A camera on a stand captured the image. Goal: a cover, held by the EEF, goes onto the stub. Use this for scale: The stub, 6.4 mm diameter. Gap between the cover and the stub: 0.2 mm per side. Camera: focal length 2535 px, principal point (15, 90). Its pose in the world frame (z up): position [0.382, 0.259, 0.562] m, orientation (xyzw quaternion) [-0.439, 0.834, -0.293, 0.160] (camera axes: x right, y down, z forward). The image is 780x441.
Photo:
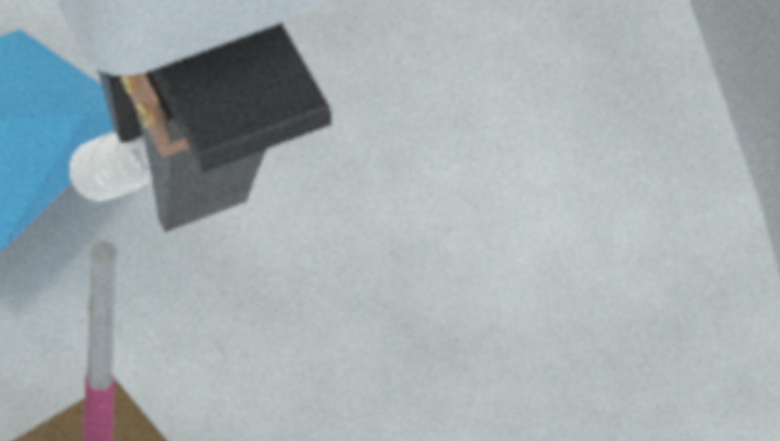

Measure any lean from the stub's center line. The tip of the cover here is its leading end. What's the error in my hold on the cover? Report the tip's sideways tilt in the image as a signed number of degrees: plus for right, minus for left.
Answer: -14°
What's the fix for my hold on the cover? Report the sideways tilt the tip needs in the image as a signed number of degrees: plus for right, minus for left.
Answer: 14°
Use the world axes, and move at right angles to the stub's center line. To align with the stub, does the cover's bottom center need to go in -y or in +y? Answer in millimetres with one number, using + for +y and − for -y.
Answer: -1.8
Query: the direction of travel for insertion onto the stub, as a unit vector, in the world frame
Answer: [0.00, 0.00, -1.00]
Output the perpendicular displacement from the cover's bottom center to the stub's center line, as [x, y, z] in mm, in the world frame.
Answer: [-0.3, -1.8, 0.0]
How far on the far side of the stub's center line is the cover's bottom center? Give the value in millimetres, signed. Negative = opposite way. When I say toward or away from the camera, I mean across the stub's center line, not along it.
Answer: -0.9
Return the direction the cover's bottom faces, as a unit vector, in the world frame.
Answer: [0.55, -0.11, -0.83]
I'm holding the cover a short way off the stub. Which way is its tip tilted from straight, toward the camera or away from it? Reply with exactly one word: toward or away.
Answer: away
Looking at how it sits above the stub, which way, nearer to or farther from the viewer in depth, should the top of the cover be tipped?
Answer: Away from the viewer
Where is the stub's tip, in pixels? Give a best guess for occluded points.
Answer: (103, 251)
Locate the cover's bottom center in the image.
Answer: (98, 170)
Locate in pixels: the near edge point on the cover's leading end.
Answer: (93, 200)
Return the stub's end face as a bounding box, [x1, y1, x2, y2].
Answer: [90, 240, 117, 262]
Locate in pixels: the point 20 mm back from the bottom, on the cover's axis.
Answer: (121, 162)
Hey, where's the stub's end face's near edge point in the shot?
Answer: (103, 262)
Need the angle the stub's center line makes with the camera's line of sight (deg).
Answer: 35
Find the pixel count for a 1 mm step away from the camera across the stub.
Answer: 3.5
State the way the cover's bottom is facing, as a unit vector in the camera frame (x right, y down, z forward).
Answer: [-0.21, 0.12, 0.97]
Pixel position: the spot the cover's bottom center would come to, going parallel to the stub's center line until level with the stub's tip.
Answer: (96, 254)
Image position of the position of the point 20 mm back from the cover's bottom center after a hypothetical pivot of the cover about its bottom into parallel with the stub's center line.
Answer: (100, 115)
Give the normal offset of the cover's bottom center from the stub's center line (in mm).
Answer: 1.9
